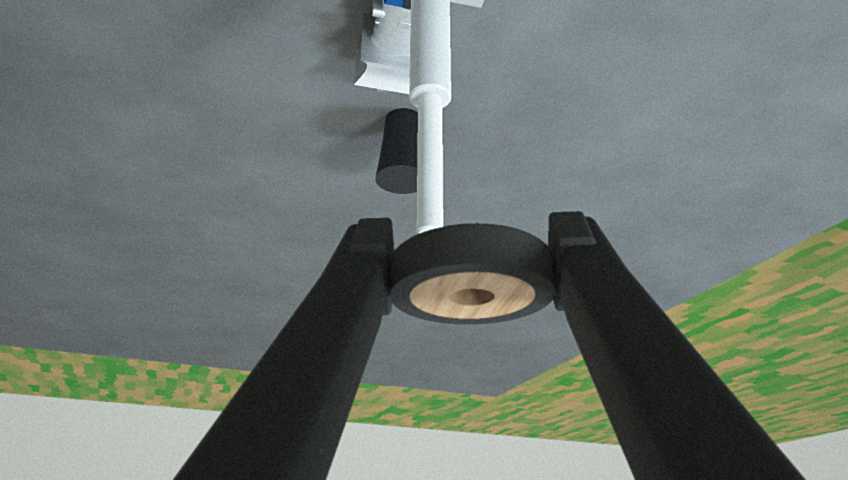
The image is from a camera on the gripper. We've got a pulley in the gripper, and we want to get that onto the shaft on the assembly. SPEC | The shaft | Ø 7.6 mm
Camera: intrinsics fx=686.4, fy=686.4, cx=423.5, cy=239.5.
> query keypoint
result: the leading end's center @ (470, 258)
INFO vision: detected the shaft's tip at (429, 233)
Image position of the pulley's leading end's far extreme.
(469, 289)
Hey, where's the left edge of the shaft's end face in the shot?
(418, 234)
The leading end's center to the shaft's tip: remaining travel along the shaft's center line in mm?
27.0 mm
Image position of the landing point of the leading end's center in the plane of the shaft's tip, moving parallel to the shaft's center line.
(468, 155)
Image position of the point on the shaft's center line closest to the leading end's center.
(429, 322)
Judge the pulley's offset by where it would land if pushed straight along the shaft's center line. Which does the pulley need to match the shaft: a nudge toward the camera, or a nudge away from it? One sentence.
It needs a nudge away from the camera.
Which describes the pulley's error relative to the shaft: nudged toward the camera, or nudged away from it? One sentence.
It's nudged toward the camera.
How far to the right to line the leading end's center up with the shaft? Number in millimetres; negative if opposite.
-10.2
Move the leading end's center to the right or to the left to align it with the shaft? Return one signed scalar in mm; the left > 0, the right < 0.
10.2
